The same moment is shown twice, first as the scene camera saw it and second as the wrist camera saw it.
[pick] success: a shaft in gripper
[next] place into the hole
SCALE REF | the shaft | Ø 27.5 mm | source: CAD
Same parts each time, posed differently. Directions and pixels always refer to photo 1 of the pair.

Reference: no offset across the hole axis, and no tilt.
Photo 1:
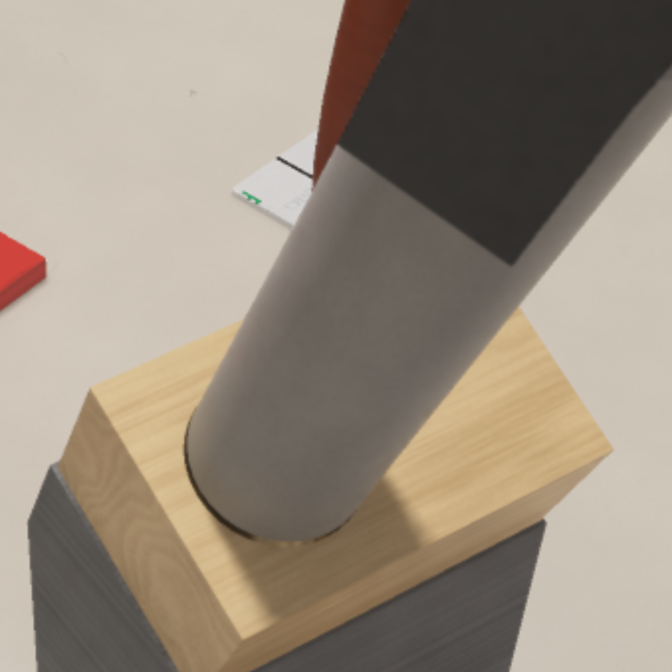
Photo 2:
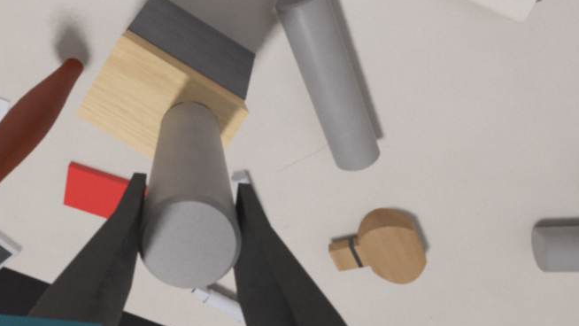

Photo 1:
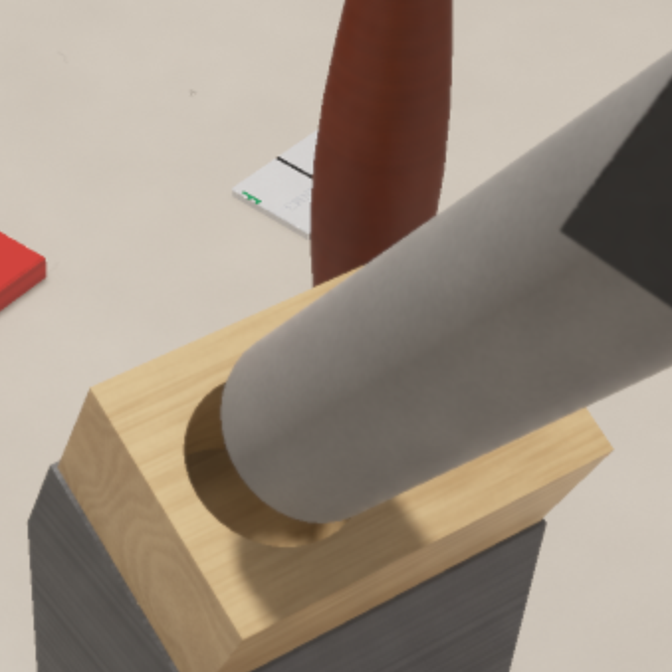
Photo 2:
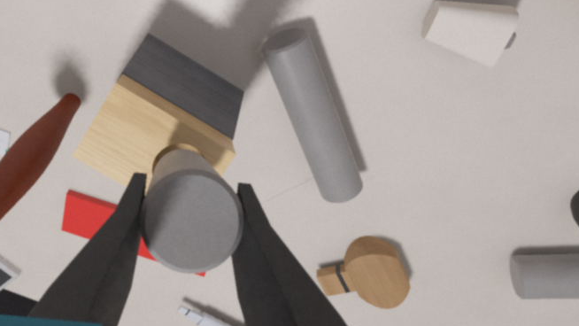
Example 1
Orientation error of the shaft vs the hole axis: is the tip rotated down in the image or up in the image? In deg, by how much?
8° up

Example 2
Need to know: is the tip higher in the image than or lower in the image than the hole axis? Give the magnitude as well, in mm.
2 mm lower

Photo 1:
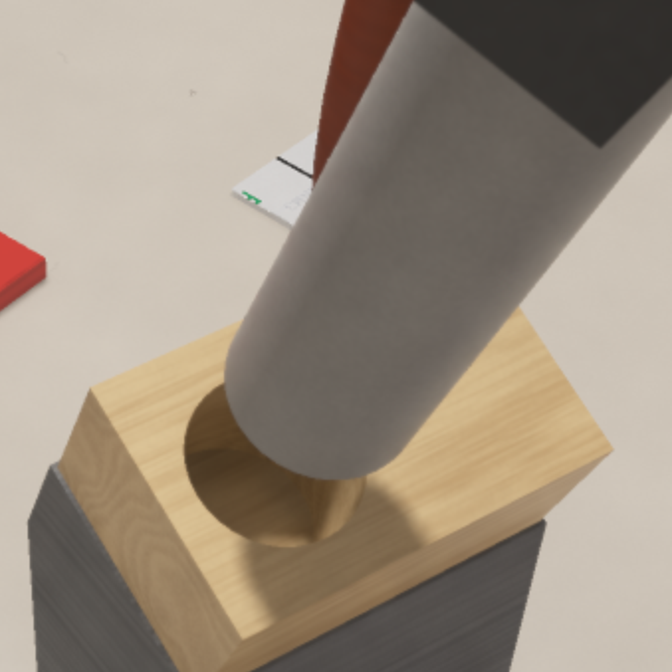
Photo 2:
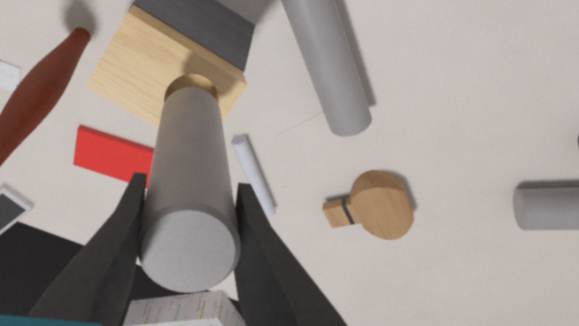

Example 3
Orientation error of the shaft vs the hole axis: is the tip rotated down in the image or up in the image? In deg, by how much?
0°

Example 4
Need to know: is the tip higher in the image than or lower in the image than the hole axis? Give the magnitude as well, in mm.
0 mm

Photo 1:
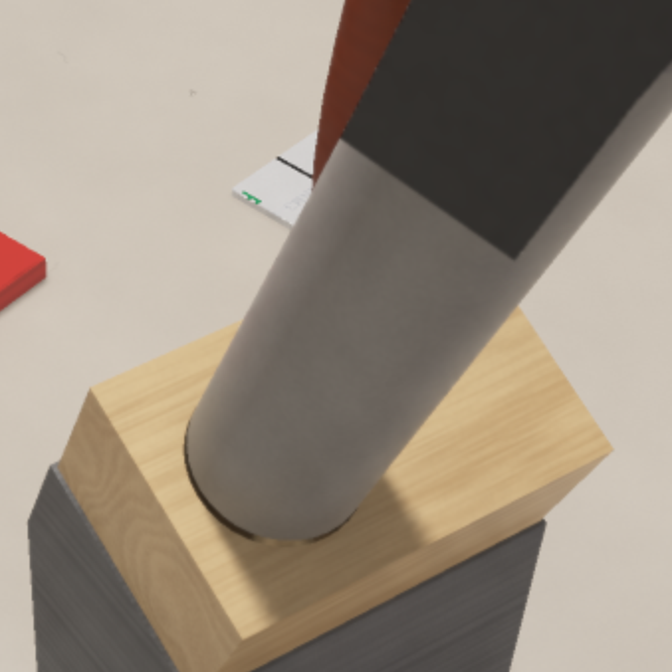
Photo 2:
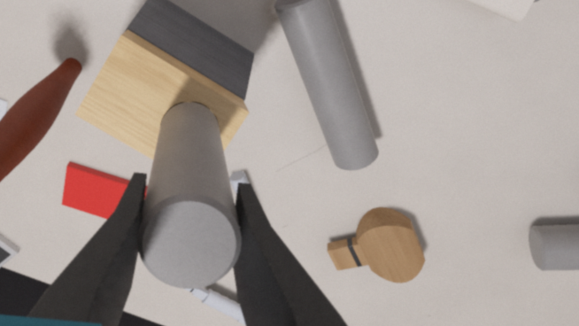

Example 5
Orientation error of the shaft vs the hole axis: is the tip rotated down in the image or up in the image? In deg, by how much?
0°

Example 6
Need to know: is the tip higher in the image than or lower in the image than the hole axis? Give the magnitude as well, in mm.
0 mm
